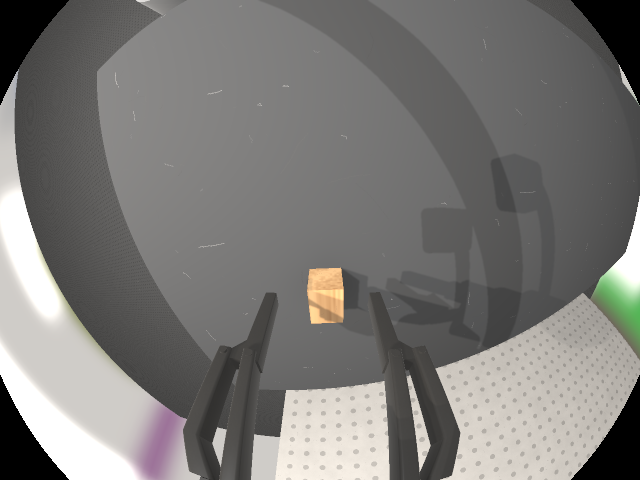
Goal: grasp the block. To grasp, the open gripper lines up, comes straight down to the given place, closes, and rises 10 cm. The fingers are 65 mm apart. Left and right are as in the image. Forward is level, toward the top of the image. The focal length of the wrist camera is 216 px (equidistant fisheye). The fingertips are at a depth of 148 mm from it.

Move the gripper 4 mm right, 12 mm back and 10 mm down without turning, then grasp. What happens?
The fingers miss it, and close on air.

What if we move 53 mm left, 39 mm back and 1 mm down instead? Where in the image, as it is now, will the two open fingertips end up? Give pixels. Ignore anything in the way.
(225, 326) and (297, 332)
